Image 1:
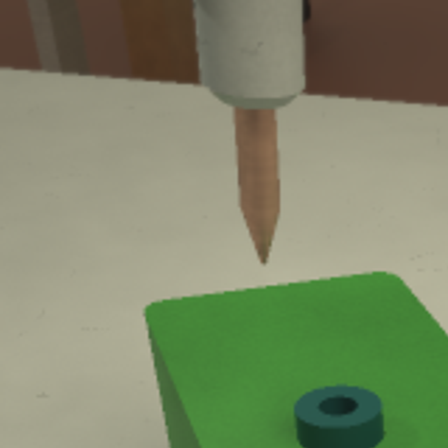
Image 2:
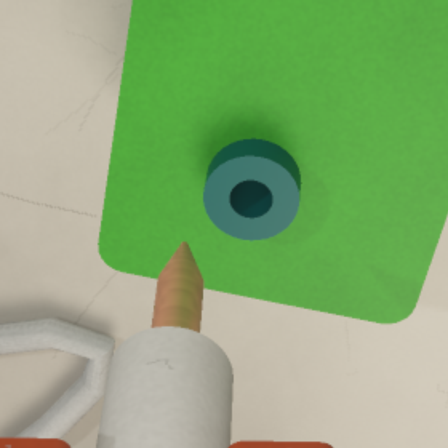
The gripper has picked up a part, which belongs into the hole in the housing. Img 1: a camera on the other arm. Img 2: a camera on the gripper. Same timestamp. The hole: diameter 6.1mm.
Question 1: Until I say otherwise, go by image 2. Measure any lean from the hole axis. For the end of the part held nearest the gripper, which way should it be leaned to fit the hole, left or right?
left
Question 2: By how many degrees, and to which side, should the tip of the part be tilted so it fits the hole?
3° to the right
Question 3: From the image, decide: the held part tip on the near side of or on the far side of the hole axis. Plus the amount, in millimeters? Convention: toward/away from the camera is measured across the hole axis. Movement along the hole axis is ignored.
5.1 mm to the near side
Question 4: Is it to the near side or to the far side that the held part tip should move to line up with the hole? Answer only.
Far side
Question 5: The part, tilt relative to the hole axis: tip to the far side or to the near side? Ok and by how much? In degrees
2° to the near side
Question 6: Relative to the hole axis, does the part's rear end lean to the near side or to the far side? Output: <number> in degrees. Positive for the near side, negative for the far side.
-2
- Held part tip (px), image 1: (263, 263)
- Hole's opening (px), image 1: (338, 405)
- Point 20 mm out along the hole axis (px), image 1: (326, 283)
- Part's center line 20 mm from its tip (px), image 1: (255, 121)
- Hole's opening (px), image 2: (251, 199)
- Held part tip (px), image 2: (184, 244)
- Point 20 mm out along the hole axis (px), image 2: (240, 278)
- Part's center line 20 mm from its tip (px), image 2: (174, 346)
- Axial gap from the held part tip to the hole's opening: 22.3 mm
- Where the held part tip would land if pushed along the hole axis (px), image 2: (202, 158)
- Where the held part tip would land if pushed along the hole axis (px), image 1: (280, 400)
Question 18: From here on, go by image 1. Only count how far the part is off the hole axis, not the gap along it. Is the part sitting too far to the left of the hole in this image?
Yes
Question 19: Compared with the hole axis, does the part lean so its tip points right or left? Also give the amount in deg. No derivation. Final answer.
4° left
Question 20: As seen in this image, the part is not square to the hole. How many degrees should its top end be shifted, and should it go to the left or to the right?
4 degrees, to the left
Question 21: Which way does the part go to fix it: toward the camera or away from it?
Toward the camera, 3.1 mm.
